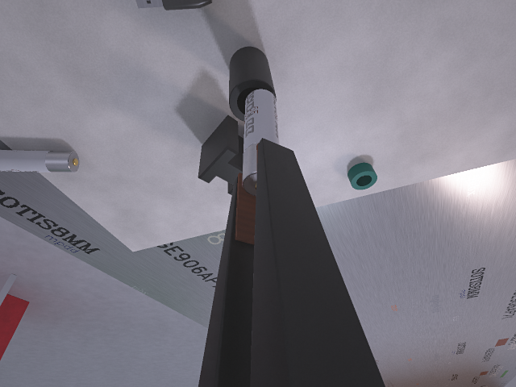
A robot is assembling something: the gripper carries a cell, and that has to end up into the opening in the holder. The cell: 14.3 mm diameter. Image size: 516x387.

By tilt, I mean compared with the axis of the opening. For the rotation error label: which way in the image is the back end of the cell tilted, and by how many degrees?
Left, 4°
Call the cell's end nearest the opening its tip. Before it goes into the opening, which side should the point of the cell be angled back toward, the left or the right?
It should be angled back toward the left.
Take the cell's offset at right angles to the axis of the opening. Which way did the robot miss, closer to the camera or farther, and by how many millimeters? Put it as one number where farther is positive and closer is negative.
-1 mm
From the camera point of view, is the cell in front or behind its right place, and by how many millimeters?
In front, 1 mm
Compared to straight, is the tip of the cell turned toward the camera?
Yes
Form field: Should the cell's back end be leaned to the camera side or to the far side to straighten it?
The back end should be leaned 5° to the camera side.
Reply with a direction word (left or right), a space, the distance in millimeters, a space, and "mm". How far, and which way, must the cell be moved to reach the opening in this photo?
left 4 mm
